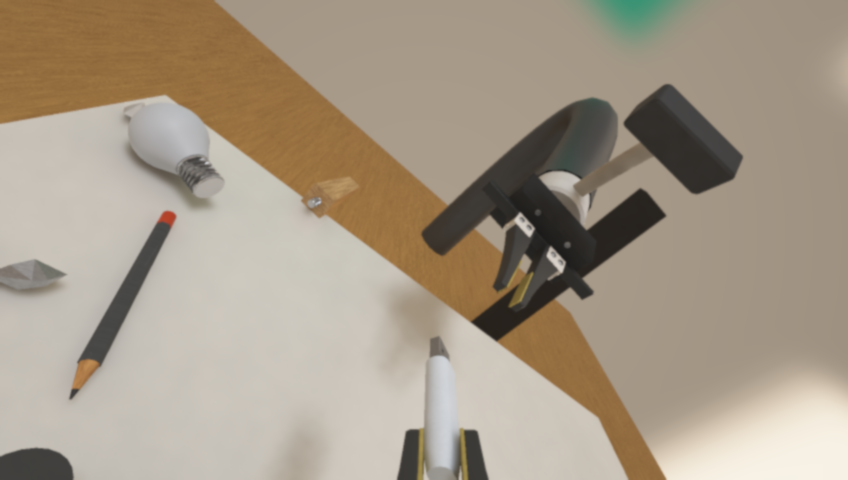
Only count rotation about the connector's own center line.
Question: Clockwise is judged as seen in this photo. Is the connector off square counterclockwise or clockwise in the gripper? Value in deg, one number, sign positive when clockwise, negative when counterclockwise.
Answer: -21
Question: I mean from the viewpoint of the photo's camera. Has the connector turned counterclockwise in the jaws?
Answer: yes
